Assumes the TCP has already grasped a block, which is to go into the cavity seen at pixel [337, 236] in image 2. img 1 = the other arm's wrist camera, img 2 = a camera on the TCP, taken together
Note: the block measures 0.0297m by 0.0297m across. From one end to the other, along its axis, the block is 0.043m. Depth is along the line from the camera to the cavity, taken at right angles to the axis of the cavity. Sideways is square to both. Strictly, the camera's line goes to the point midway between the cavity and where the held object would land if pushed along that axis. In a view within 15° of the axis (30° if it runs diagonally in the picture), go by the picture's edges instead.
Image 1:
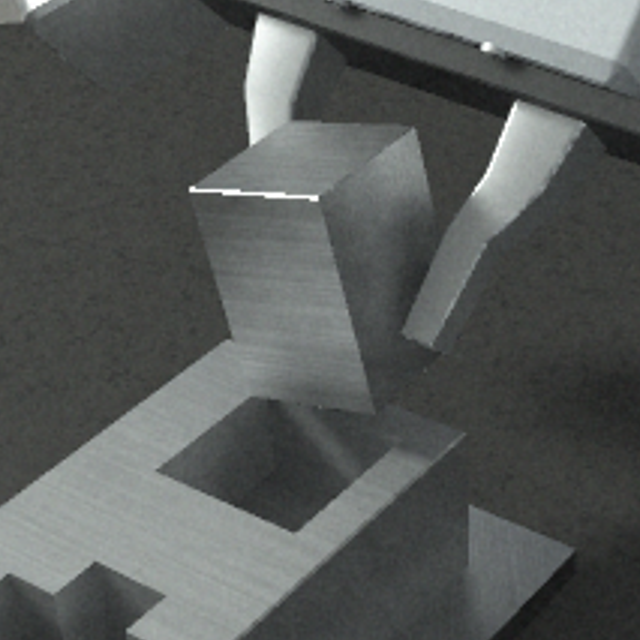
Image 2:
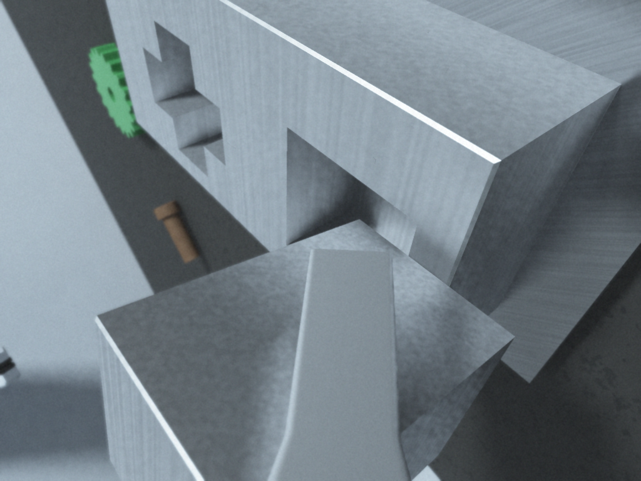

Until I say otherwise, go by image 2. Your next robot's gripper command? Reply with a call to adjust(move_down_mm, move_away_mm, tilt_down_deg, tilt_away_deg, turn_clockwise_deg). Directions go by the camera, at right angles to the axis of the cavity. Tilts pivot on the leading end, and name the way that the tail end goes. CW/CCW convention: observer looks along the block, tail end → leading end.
adjust(-21.3, 9.1, 6, 11, 2)
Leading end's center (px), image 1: [357, 366]
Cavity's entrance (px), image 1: [279, 455]
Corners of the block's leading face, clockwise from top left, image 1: [251, 397], [340, 322], [463, 336], [376, 416]
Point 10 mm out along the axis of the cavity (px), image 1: [275, 411]
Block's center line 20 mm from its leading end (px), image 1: [332, 272]
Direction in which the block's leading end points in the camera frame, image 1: [0.21, 0.83, 0.52]
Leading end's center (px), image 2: [400, 337]
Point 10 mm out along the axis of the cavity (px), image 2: [298, 260]
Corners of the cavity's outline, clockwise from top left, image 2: [287, 126], [417, 223], [384, 337], [286, 245]
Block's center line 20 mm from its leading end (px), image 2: [312, 394]
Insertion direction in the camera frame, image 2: [0.76, -0.44, 0.48]
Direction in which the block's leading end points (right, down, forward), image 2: [0.73, -0.28, 0.63]
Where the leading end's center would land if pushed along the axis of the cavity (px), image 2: [426, 316]
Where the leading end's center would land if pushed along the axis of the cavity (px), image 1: [359, 395]
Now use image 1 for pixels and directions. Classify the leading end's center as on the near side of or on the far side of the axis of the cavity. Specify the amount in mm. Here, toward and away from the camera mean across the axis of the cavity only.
17 mm to the far side
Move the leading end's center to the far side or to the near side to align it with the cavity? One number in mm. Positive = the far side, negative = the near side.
-17
